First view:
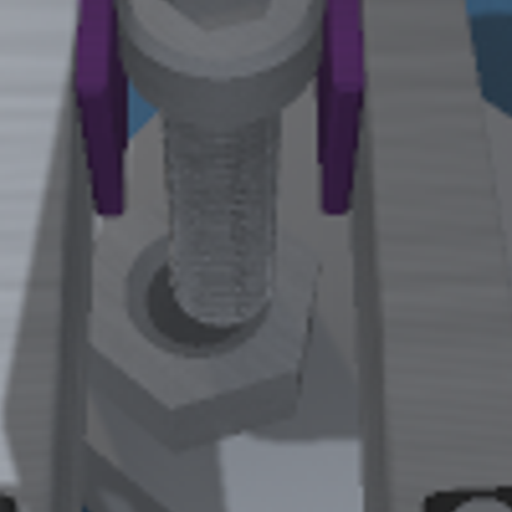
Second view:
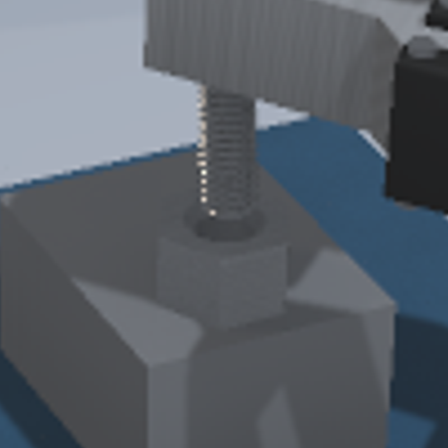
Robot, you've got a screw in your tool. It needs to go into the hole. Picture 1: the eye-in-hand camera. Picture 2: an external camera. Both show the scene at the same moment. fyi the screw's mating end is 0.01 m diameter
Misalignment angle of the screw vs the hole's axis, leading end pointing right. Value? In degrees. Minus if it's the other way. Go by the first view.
0
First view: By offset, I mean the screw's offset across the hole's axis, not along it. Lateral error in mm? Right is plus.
2.4 mm
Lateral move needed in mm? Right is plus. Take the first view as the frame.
-2.4 mm
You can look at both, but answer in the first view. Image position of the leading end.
(222, 283)
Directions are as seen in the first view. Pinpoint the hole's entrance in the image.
(198, 291)
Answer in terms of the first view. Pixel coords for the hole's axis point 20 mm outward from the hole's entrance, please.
(193, 201)
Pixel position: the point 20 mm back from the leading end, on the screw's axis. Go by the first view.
(221, 182)
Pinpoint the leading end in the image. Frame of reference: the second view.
(229, 204)
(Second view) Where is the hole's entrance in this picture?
(224, 220)
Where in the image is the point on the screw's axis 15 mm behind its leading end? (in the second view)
(228, 125)
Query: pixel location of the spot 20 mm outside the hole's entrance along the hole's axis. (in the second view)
(227, 115)
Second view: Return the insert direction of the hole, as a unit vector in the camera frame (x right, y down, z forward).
[-0.08, 0.71, 0.70]
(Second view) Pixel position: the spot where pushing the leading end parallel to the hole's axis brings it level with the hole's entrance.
(228, 213)
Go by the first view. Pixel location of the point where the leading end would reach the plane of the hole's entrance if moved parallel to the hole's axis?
(222, 290)
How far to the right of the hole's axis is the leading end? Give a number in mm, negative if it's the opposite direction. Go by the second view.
0.7
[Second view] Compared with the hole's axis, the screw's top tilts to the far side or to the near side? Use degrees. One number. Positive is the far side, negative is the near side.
1
